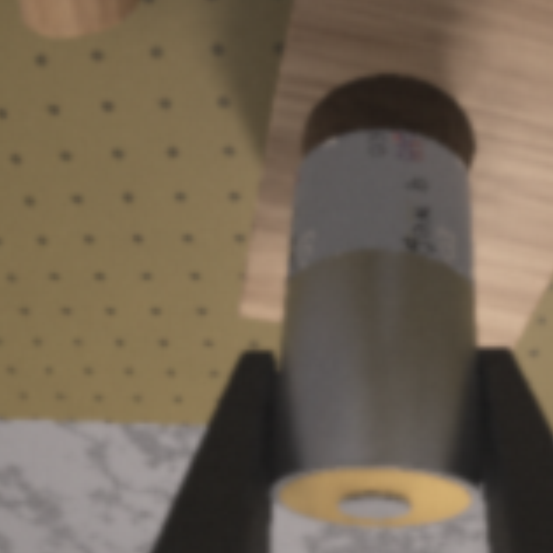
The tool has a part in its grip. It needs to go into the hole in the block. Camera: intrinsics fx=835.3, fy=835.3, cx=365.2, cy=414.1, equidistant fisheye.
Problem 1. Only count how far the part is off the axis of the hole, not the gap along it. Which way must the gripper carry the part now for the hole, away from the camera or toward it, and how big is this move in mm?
Toward the camera, 1.6 mm.
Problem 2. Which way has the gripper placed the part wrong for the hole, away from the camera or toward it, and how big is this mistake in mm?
Away from the camera, 1.6 mm.
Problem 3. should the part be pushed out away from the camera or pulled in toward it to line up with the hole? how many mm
pulled in toward the camera, 1.6 mm
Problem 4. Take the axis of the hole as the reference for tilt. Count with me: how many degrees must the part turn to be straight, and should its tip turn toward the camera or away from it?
14 degrees, away from the camera.
